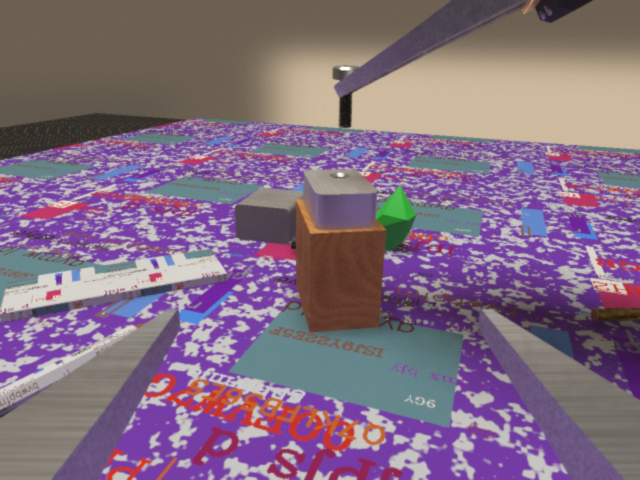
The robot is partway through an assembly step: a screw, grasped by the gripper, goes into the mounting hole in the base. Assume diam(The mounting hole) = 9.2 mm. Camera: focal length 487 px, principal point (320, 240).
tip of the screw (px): (345, 126)
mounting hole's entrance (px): (339, 175)
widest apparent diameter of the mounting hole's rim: 15 px
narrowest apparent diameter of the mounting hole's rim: 4 px
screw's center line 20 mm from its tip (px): (345, 91)
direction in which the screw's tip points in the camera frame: [0.00, 0.91, 0.42]

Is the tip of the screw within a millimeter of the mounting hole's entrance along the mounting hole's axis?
no
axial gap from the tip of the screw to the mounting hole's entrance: 30.2 mm
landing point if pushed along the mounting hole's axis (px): (343, 177)
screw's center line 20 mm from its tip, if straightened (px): (346, 91)

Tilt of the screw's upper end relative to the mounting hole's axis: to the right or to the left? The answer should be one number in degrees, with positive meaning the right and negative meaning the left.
-1

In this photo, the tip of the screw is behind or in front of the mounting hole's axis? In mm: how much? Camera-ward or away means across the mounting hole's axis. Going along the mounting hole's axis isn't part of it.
Can't tell exactly from this view: somewhere between 12.0 mm in front and 1.0 mm in front. A closer look or another angle would help.
